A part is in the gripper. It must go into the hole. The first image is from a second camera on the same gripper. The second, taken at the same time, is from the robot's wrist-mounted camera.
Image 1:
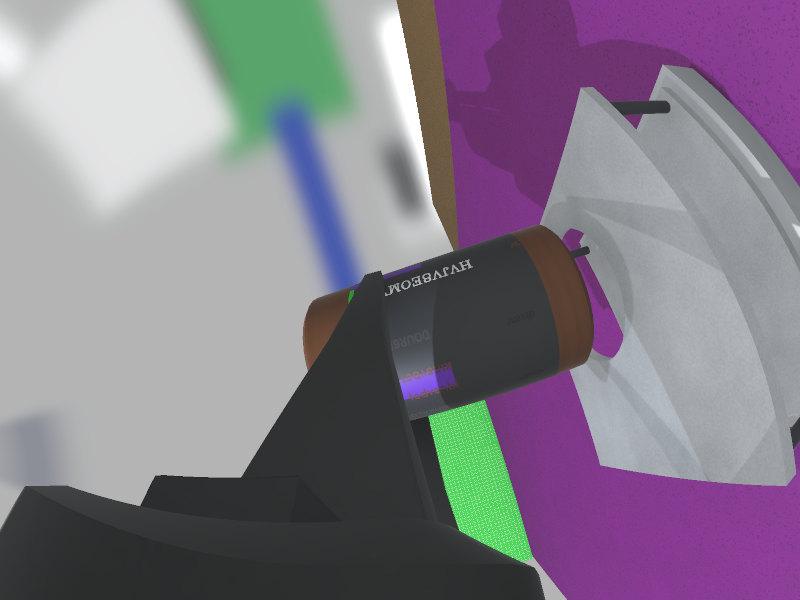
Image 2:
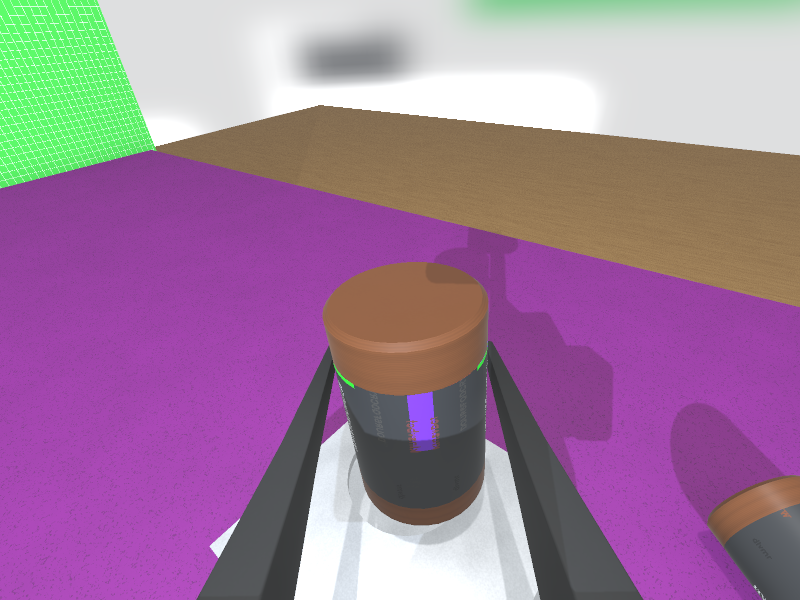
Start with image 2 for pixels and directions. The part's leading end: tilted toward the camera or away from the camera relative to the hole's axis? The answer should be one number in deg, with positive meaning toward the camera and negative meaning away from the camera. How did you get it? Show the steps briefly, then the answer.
Leading end at x=422, y=467
50 mm back along its center line: x=414, y=389
If it were straight, that would be at x=422, y=396
The difference has a component of 8.4 px away from the camera
At about 1.96 px/mm, that's 8.4 / 1.96 = 4.3 mm
Its rear end leans asin(4.3 / 50) = 5° that way, so its leading end points toward the camera
Answer: 5

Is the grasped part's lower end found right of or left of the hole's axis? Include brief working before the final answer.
Leading end at x=422, y=467, hole at x=406, y=473
Gap along the axis ≈ 13.6 mm
Pushed straight in, it lands at x=422, y=482
Its miss has a component of 16.3 px right
Scale that way ≈ 2.02 px/mm
Offset = 16.3 / 2.02 = 8.1 mm
Answer: right

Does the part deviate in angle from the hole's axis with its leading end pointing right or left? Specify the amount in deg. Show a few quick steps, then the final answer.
Leading end at x=422, y=467
50 mm back along its center line: x=414, y=389
If it were straight, that would be at x=422, y=396
The difference has a component of 8.3 px left
At about 2.52 px/mm, that's 8.3 / 2.52 = 3.3 mm
Its rear end leans asin(3.3 / 50) = 4° that way, so its leading end points right
Answer: right, 4°

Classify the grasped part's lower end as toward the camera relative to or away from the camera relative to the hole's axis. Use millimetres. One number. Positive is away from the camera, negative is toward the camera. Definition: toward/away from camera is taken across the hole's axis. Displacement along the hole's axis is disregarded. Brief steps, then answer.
Image 2: leading end at x=422, y=467, hole at x=406, y=473
Image 1: leading end at x=561, y=294, hole at x=582, y=296
Let g be the gap along the axis, d the offset away from image 2's camera, and s the offset to the right in image 2
s ≈ 8.1 mm
In image 2 it looks 2.3 mm out along the axis: 0.5 g + 0.87 d - 0.03 s = 2.3
In image 1 it looks 7.8 mm out along the axis: 0.88 g + 0.39 d - 0.28 s = 7.8
Solving: g = 13.6 mm, d = -4.9 mm
Answer: -4.9
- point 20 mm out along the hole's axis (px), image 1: x=542, y=310
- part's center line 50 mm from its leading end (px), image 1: x=440, y=334
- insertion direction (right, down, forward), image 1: [0.96, -0.29, -0.03]
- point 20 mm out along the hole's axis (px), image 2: x=405, y=450
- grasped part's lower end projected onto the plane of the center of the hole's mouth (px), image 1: x=588, y=284
